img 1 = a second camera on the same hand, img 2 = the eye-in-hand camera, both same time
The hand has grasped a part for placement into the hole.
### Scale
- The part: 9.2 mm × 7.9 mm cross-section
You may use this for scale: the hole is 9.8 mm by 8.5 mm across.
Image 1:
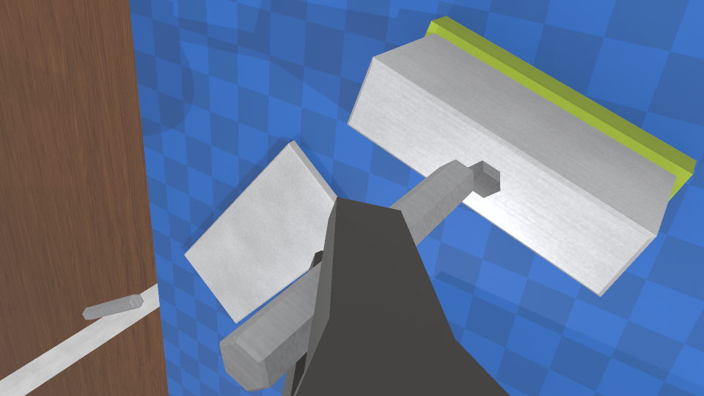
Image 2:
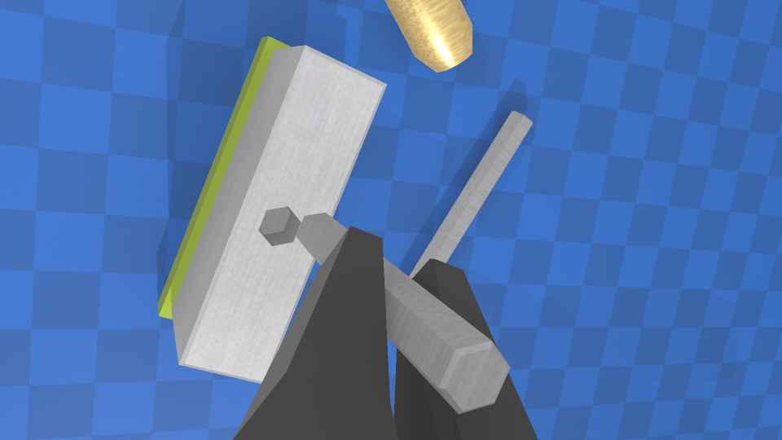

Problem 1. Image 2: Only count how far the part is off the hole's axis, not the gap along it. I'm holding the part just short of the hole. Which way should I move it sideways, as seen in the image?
Left.

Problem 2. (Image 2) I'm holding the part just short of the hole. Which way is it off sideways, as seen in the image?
Right.

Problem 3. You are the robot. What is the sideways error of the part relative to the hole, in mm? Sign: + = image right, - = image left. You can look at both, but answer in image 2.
+5.2 mm

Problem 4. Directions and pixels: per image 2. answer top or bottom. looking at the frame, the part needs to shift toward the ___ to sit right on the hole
bottom

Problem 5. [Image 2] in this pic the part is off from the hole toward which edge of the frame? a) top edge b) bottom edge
a

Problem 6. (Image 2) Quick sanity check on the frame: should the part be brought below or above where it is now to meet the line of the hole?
Below
